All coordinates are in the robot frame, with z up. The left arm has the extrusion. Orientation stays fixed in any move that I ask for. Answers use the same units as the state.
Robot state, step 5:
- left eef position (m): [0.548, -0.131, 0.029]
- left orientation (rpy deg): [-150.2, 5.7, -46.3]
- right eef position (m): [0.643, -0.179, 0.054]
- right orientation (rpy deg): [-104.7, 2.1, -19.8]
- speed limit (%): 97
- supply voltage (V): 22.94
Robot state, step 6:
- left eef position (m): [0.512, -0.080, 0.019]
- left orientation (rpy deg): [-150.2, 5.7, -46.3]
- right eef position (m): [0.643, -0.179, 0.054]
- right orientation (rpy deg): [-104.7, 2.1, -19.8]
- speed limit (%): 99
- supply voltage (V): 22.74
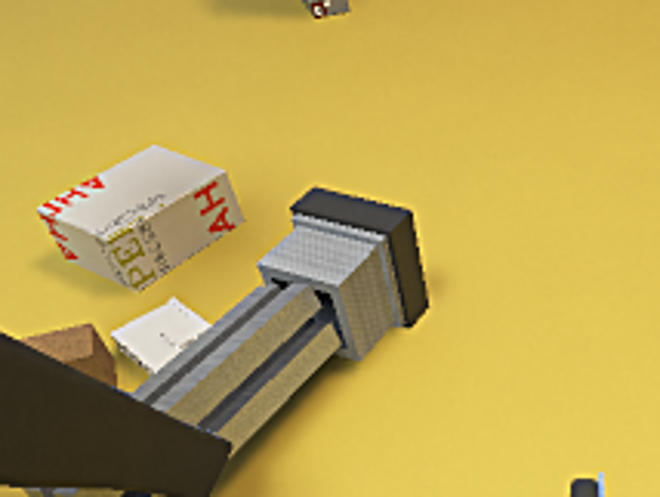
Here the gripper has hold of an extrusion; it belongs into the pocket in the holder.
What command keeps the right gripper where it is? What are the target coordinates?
[0.643, -0.179, 0.054]
